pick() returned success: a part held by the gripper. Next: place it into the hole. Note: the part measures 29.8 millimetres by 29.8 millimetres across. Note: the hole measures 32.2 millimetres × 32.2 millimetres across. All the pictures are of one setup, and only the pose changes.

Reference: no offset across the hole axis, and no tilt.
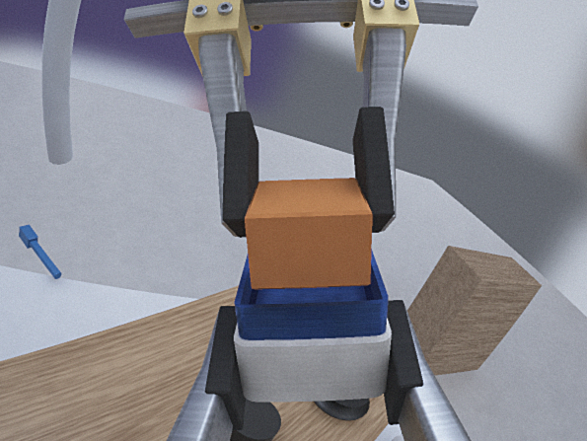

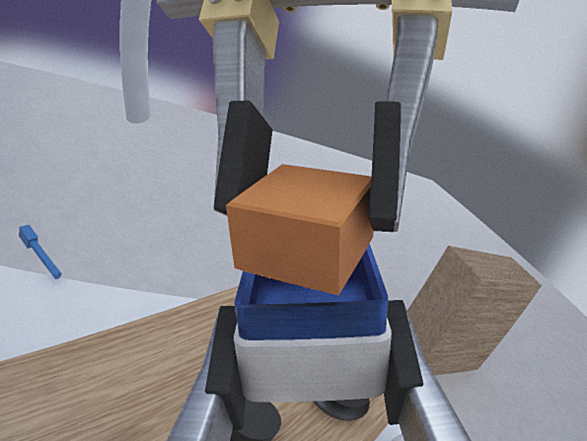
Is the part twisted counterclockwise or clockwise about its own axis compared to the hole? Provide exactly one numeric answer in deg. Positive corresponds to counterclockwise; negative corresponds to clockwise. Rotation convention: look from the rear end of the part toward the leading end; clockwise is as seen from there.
-25.0
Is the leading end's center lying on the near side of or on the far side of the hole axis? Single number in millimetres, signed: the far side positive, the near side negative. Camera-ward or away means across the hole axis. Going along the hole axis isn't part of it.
0.8
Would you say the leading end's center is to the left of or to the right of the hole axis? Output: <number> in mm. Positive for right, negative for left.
-0.6
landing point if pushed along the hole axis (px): [308, 267]
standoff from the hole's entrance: 4.3 mm

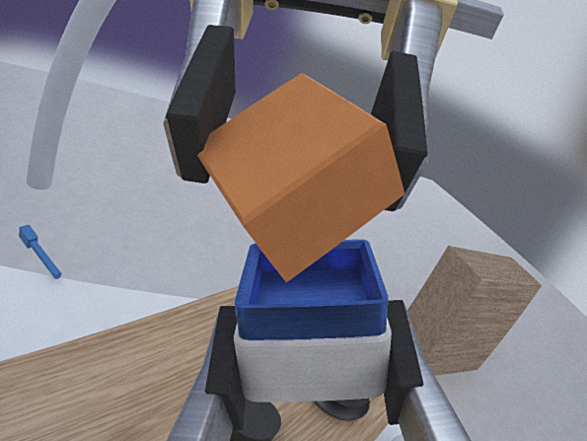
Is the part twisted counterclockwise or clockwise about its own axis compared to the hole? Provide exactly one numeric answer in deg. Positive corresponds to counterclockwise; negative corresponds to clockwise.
24.9
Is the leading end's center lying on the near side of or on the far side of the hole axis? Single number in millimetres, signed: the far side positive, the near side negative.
-16.8
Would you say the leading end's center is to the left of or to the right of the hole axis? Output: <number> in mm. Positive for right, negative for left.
0.9
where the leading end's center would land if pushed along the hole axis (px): [314, 300]
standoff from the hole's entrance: 26.3 mm

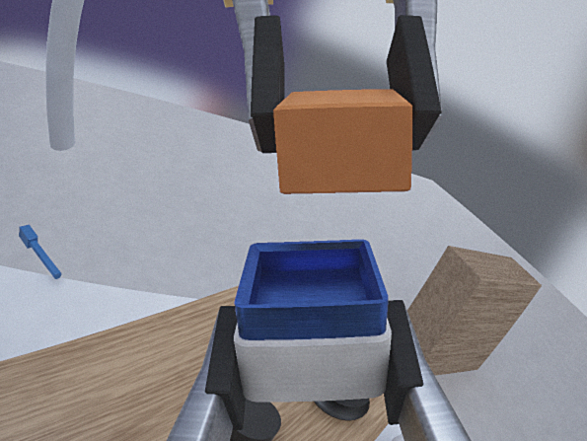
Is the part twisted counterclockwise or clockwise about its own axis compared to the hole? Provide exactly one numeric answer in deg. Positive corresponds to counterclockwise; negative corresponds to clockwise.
-5.2
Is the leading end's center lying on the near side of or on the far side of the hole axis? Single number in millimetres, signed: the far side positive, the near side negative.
-0.4
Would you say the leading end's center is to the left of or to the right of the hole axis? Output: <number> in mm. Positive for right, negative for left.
9.9
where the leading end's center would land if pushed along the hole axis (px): [345, 269]
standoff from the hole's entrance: 27.8 mm
